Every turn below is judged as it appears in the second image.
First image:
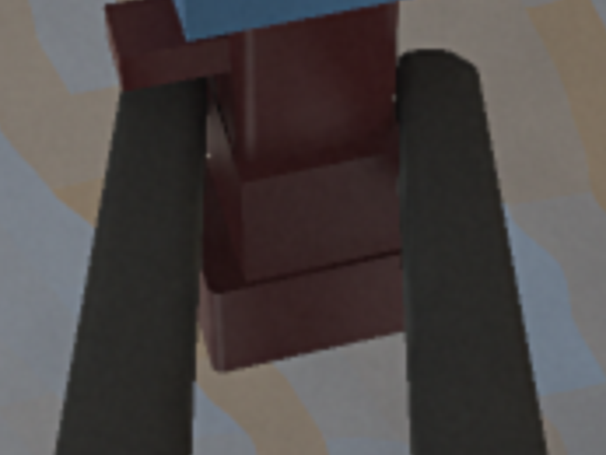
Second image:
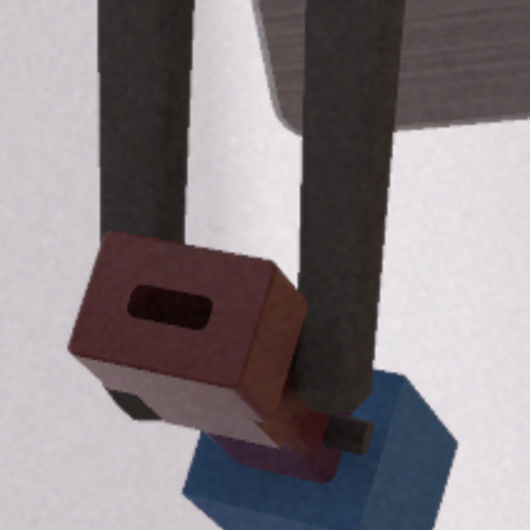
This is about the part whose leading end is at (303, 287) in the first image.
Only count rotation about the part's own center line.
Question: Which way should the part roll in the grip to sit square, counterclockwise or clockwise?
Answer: Counterclockwise
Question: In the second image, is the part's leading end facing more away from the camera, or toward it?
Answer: Toward
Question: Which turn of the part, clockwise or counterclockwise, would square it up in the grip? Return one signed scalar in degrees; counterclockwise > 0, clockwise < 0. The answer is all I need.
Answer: 15
